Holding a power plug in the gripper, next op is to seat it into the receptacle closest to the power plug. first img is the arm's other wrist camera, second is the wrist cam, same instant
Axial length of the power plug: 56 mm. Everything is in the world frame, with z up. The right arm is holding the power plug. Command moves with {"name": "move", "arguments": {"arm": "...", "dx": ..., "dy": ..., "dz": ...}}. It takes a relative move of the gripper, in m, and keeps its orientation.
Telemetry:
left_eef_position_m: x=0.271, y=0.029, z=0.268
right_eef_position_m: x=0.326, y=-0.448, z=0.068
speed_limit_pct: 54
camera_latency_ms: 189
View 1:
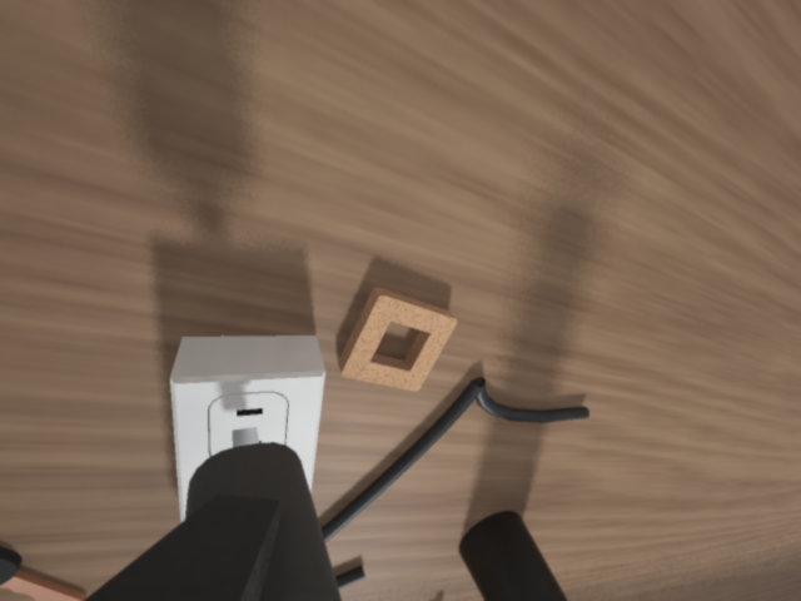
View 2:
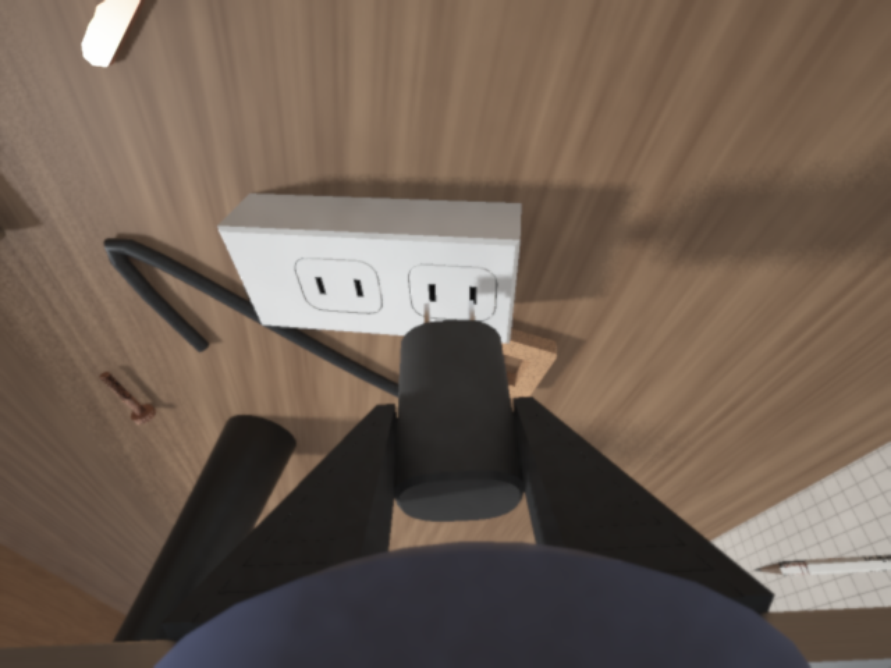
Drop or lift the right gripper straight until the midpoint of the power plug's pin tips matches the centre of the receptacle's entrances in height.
{"name": "move", "arguments": {"arm": "right", "dx": 0.000, "dy": 0.000, "dz": -0.008}}
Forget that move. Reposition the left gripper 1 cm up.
{"name": "move", "arguments": {"arm": "left", "dx": 0.000, "dy": 0.000, "dz": 0.010}}
